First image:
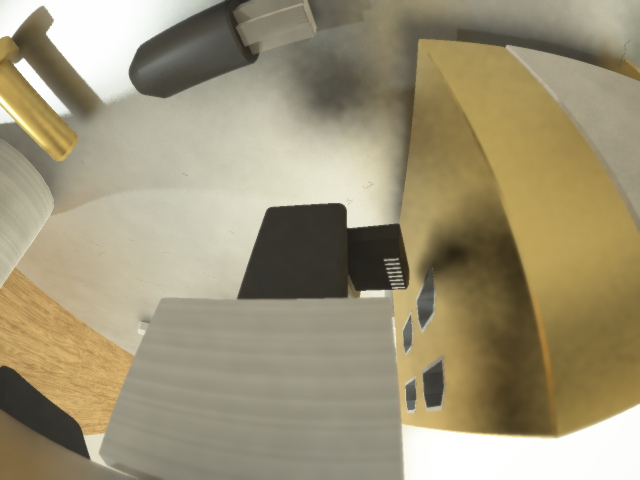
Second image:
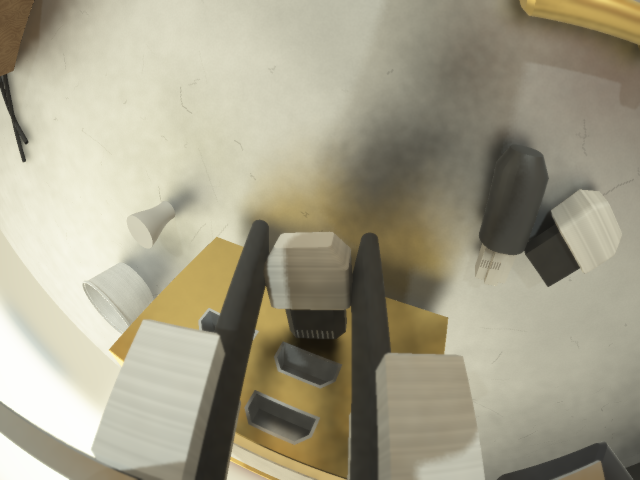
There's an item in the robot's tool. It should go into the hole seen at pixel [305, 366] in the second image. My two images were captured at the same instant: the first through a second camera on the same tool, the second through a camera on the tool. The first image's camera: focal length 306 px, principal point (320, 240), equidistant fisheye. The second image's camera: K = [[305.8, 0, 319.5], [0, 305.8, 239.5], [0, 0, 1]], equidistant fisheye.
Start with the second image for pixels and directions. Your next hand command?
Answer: Swing the item's tail end 13° right and 11° towards the camera, pivoting on its tip. Roll it 13° clockwise, as seen from its tail end. Move the item 1.9 mm left and 12.2 mm towards the camera. Then guide it straight in.
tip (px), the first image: (404, 261)
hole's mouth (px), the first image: (425, 303)
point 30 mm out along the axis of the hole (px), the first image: (299, 307)
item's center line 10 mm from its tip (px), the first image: (367, 263)
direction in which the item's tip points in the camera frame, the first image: [0.91, -0.08, -0.40]
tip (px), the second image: (317, 330)
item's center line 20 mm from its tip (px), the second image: (310, 281)
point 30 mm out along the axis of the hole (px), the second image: (314, 310)
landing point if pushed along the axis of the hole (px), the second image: (316, 336)
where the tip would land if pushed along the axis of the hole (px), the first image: (418, 260)
